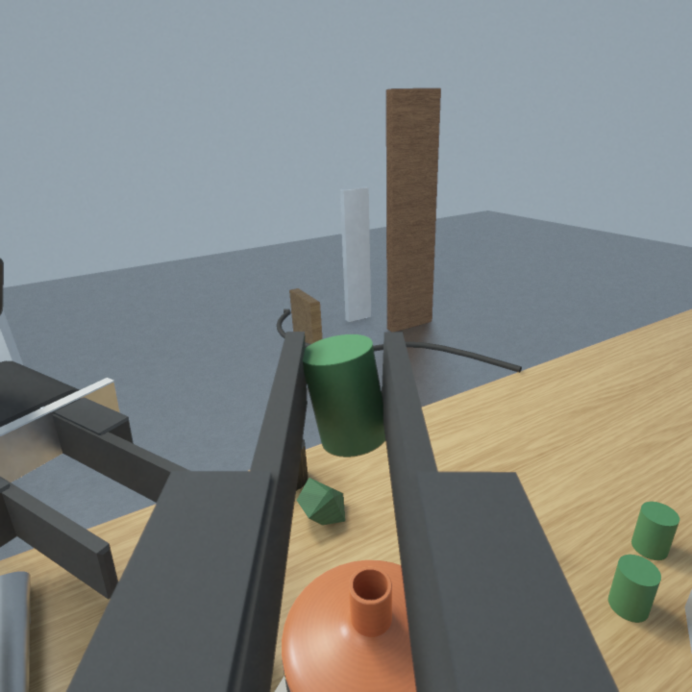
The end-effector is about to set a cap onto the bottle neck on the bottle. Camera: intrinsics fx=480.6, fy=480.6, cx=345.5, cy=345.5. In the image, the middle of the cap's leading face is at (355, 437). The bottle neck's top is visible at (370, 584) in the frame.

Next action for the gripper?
Tilt the cap's tail end 9° to the right and 3° nearer to the camera, pivoting on its bottom. Move the cap 0.27 cm to the right and 0.67 cm nearer to the camera. Then guide it straight on.
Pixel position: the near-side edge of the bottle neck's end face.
(371, 604)
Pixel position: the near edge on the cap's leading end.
(355, 457)
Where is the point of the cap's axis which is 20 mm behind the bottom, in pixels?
(340, 367)
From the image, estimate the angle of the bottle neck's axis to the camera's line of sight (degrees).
38°
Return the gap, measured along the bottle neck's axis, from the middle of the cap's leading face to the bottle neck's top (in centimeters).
4.59 cm
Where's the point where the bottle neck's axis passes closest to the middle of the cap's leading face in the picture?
(366, 453)
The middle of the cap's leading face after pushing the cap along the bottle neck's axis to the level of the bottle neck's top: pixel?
(360, 564)
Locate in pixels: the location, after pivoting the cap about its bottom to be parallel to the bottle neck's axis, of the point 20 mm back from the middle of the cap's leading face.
(352, 368)
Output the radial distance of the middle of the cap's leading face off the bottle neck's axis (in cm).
0.72 cm
